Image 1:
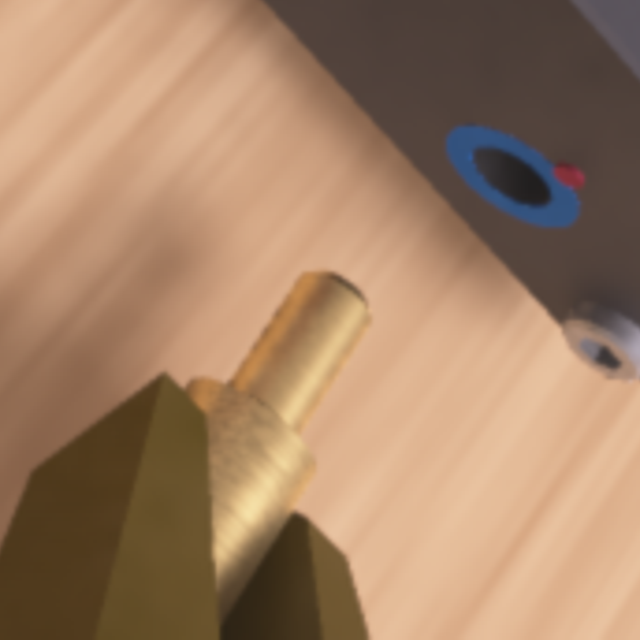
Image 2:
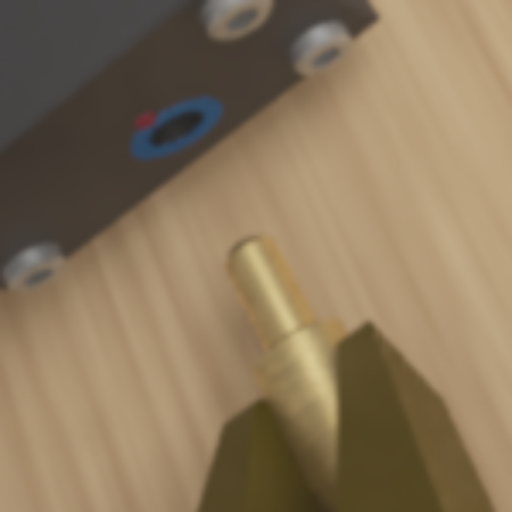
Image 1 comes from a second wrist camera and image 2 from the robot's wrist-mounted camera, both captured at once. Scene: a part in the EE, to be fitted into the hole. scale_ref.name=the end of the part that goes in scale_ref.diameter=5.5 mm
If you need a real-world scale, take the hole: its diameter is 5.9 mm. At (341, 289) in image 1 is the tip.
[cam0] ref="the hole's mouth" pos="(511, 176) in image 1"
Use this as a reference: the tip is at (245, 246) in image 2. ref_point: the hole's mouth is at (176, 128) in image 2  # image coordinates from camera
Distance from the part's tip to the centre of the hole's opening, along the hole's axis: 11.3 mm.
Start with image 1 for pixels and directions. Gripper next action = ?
Shift the part 0.0051 m right and 0.0048 m to the near side. Then push it straight in.

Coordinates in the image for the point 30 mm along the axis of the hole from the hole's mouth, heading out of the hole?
(264, 566)

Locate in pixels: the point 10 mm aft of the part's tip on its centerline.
(259, 414)

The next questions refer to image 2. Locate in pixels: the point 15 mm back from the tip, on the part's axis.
(317, 386)

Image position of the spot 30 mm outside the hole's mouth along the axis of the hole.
(324, 412)

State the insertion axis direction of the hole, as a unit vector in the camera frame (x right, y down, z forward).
[-0.47, -0.74, 0.49]

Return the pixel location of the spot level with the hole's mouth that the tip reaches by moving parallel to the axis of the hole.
(195, 150)

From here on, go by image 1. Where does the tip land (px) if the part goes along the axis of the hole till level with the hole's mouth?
(428, 159)
